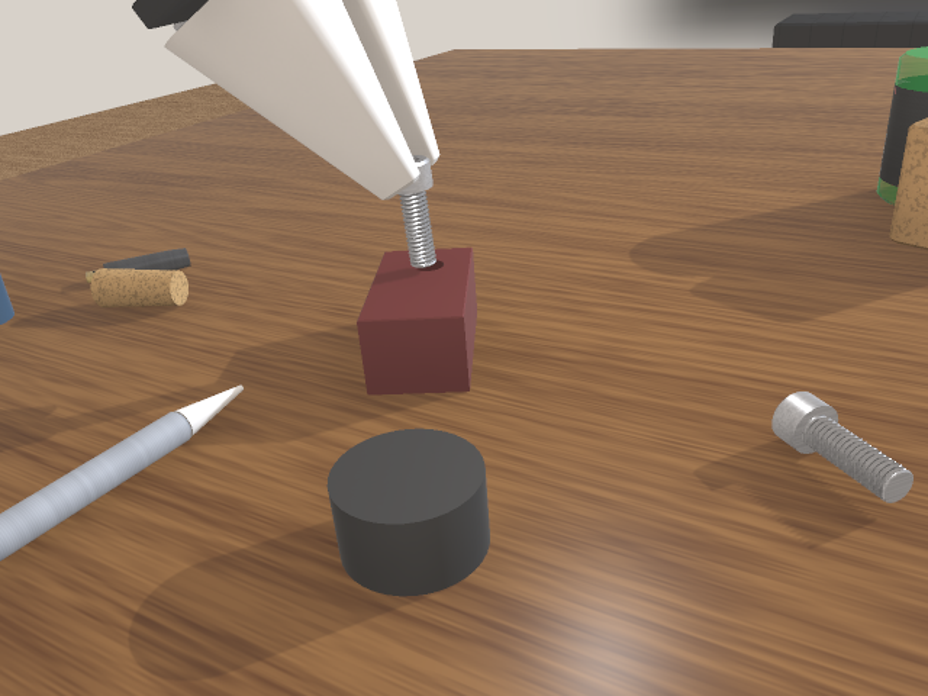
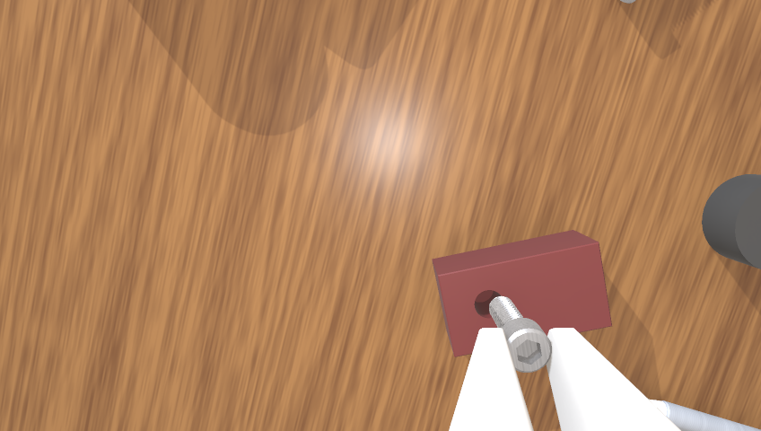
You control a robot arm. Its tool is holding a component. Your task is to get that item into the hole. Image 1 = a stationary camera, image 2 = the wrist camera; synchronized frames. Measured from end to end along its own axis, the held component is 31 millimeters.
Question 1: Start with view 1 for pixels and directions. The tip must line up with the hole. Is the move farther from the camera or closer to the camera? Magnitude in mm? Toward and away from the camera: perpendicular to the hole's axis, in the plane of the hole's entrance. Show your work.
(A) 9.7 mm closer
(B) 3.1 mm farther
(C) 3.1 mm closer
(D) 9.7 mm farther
View 1: tip at (423, 263), hole at (428, 265)
View 2: tip at (500, 307), hole at (489, 304)
Let g be the gap along the axis, d the offset away from view 1's camera, and s the offset to the right in view 1
s ≈ -1.4 mm
In view 1 it looks 0.8 mm out along the axis: 0.93 g + 0.36 d = 0.8
In view 2 it looks 2.7 mm across the axis (right is positive): -0.98 d + 0.21 s = 2.7
Solving: g = 2.0 mm, d = -3.1 mm
Answer: B
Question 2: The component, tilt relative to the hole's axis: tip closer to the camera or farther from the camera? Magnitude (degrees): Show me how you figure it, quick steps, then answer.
Tip at (423, 263)
20 mm back along its center line: (413, 198)
If it were straight, that would be at (417, 197)
The difference has a component of 0.0 px farther from the camera
At about 1.0 px/mm, that's 0.0 / 1.0 = 0.0 mm
Its tail end leans asin(0.0 / 20) = 0° that way
Answer: 0°
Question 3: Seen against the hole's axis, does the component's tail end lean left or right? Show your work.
Tip at (423, 263)
20 mm back along its center line: (413, 198)
If it were straight, that would be at (417, 197)
The difference has a component of 3.7 px left
At about 3.48 px/mm, that's 3.7 / 3.48 = 1.1 mm
Its tail end leans asin(1.1 / 20) = 3° that way, so its tip points right
Answer: Left
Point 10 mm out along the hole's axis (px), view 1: (425, 234)
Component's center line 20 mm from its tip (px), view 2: (517, 333)
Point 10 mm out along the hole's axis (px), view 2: (495, 314)
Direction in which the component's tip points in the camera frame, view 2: [0.00, -0.19, 0.98]
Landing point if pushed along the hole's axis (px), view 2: (499, 305)
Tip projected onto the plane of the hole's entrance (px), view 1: (424, 269)
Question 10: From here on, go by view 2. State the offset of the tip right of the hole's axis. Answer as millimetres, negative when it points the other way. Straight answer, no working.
+3.3
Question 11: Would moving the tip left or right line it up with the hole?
Left
